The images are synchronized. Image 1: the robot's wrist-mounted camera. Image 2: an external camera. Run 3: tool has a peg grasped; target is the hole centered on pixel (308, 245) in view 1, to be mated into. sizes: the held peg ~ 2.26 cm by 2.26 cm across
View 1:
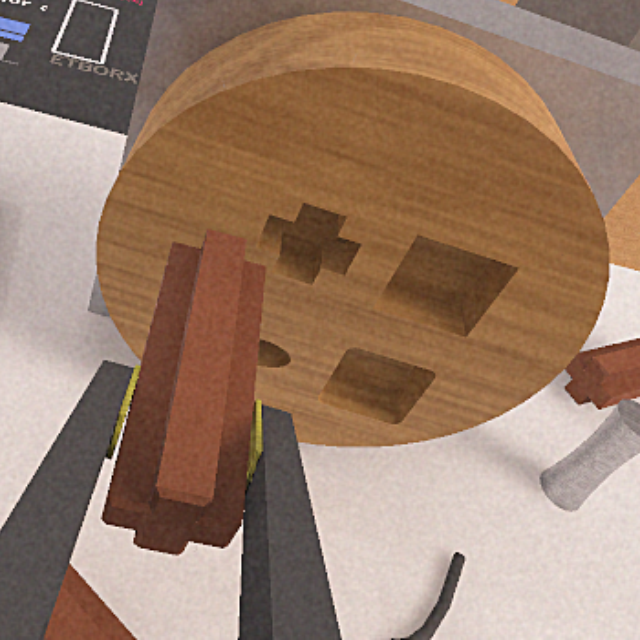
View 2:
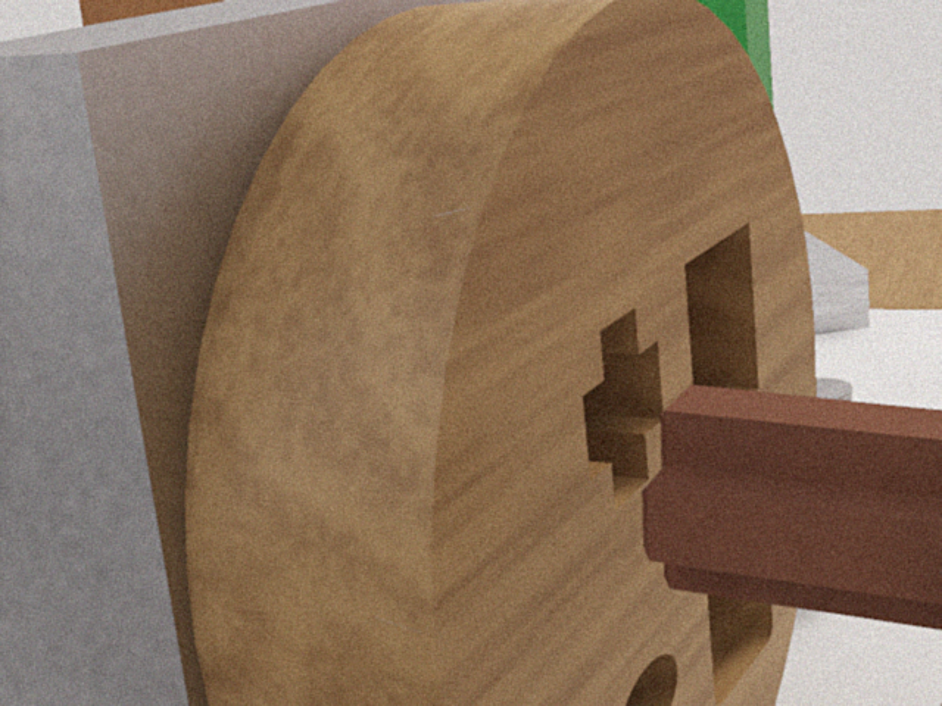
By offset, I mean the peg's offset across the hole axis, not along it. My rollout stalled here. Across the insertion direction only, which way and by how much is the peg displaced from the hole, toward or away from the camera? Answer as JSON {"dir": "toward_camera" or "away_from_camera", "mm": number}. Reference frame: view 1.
{"dir": "toward_camera", "mm": 3}

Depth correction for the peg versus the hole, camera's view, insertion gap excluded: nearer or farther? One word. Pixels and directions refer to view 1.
farther

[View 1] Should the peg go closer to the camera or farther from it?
Farther

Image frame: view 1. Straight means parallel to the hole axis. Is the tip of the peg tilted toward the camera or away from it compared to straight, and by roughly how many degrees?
Toward the camera, 4°

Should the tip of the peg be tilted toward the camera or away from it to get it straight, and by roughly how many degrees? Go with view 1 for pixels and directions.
Away from the camera, 4°

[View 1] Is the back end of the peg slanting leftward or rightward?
It slants rightward.

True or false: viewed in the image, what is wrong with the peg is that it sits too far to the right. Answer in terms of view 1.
False

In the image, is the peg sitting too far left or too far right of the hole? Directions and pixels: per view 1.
Left
